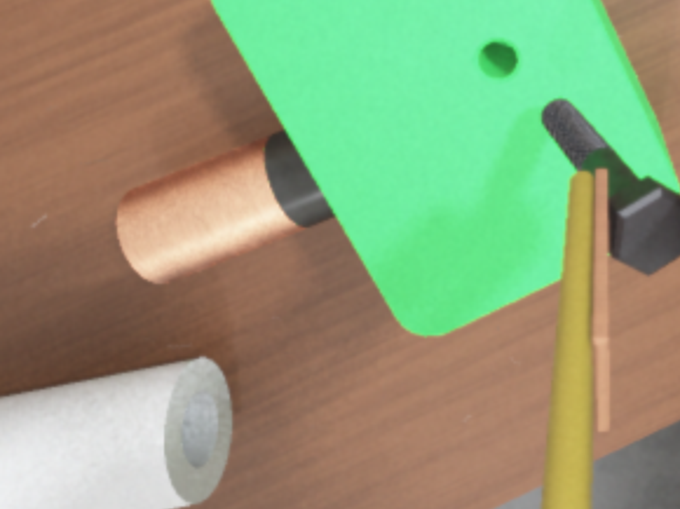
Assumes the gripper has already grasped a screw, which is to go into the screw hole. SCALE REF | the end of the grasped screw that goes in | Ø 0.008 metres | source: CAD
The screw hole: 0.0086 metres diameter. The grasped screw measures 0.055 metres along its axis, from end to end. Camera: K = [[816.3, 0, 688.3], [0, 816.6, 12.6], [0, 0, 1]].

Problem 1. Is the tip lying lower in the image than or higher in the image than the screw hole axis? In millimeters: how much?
lower, 9.7 mm

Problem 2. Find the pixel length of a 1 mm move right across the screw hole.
4.7

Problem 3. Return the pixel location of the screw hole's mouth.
(497, 60)

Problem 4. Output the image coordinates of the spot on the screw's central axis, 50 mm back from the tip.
(643, 219)

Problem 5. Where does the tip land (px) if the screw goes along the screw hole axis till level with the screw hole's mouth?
(559, 101)

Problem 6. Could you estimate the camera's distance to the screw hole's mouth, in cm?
18.3 cm

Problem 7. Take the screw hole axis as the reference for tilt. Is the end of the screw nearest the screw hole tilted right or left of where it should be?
left

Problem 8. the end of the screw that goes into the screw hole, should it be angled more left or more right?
right

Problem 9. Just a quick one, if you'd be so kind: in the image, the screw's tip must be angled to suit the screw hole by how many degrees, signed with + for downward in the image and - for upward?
+3°

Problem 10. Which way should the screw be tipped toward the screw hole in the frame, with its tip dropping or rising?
dropping

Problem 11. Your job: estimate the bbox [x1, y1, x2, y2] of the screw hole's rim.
[477, 41, 517, 80]

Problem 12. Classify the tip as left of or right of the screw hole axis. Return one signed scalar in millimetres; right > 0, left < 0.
13.0

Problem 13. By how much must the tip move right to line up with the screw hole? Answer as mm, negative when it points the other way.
-13.0

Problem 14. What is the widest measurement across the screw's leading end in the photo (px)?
37 px

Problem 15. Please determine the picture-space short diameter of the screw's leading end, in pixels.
33 px

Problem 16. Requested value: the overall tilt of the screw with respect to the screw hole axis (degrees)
16 degrees
